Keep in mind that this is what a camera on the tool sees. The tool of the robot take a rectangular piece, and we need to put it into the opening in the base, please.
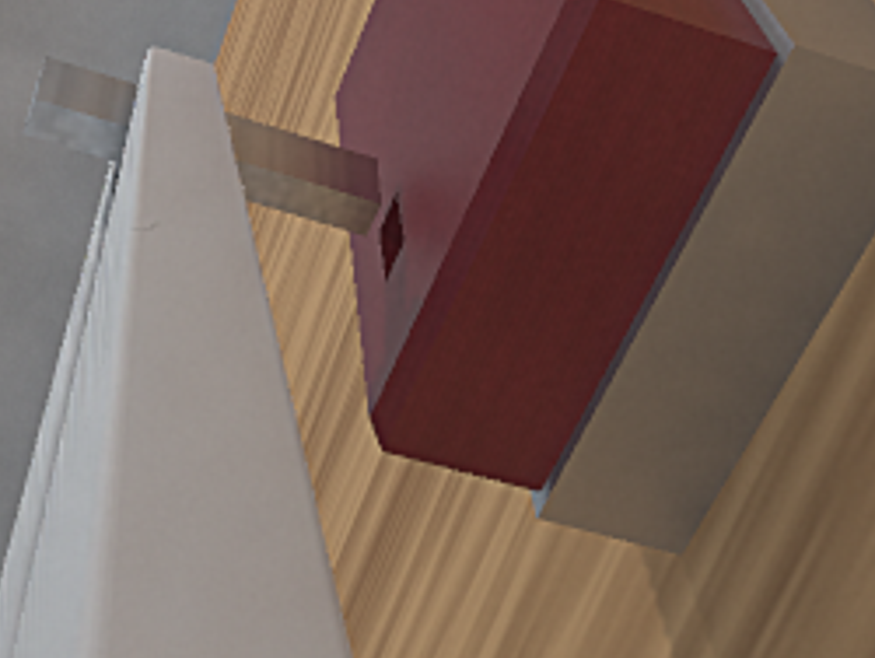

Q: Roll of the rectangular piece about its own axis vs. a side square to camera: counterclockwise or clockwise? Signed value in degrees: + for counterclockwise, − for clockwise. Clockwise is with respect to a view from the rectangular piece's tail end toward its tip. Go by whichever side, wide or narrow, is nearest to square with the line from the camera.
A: -32.0

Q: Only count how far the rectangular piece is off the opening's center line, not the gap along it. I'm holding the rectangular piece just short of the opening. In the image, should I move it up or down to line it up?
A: down

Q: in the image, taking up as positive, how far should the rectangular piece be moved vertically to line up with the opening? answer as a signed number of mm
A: -2.9 mm

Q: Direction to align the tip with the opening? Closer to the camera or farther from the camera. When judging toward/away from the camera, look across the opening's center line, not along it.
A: closer

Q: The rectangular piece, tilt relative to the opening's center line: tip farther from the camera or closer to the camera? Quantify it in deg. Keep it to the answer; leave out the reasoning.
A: 0.5° farther

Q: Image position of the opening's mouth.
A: x=391, y=236

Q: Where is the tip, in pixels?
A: x=371, y=196

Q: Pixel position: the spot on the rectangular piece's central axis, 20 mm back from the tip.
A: x=160, y=132

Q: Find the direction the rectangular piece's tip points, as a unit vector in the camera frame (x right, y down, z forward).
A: [0.93, 0.30, 0.19]

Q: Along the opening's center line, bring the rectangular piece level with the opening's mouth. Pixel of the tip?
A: x=394, y=203

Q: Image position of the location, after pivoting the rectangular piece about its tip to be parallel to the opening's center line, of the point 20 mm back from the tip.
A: x=158, y=135

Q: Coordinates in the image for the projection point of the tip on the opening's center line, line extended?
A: x=368, y=229
